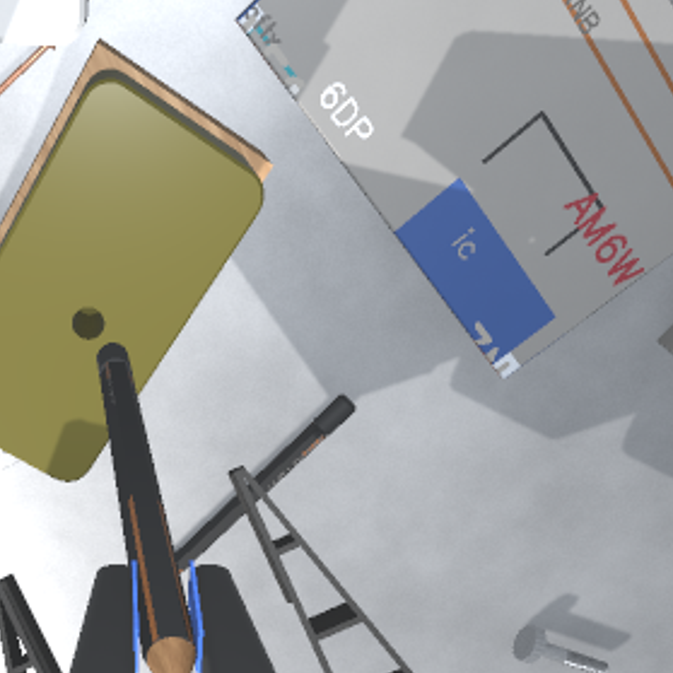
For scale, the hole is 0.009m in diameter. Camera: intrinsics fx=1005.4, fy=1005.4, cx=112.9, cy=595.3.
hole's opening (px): (88, 323)
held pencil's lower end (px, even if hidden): (112, 357)
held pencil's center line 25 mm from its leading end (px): (119, 392)
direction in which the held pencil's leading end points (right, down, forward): [-0.06, -0.52, 0.85]
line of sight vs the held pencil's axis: 18°
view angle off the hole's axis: 17°
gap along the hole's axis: 34.3 mm
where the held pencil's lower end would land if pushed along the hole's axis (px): (112, 316)

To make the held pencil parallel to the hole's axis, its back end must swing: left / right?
left

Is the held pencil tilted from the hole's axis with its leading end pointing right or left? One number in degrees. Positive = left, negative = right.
+4

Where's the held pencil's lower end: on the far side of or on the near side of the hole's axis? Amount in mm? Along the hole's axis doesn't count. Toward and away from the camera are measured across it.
2.3 mm to the near side

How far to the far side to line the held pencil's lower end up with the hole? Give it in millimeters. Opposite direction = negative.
+2.3

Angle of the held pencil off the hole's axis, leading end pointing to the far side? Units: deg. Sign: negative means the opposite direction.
+1

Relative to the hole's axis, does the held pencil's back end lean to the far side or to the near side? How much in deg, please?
1° to the near side
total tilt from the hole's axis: 4°
